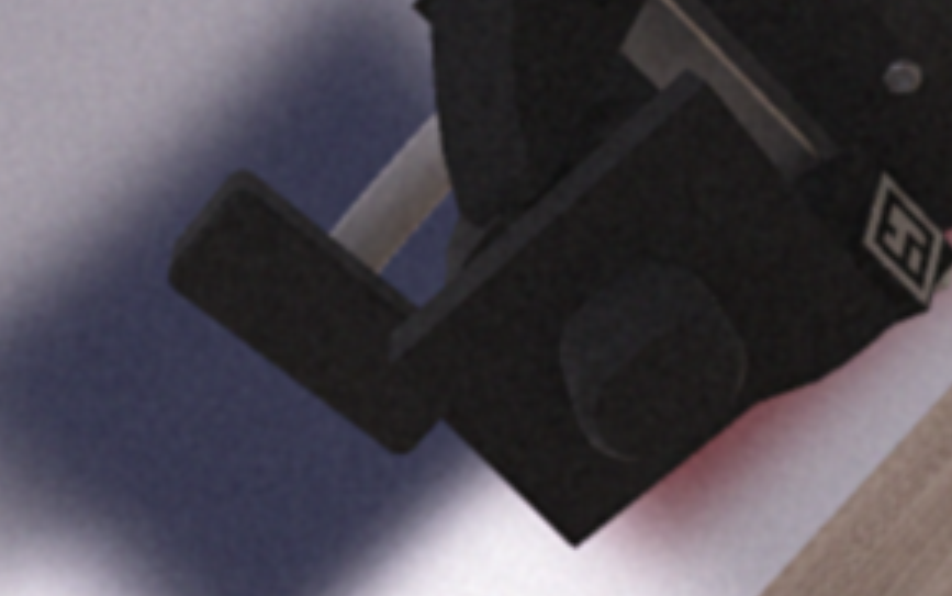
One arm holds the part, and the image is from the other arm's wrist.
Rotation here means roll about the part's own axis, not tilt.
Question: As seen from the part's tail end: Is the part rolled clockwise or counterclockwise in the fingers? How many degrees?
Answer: counterclockwise, 5°
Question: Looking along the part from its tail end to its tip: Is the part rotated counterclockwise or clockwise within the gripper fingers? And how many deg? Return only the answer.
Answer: counterclockwise, 5°
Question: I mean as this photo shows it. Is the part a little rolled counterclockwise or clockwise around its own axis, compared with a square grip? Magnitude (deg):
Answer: clockwise, 5°
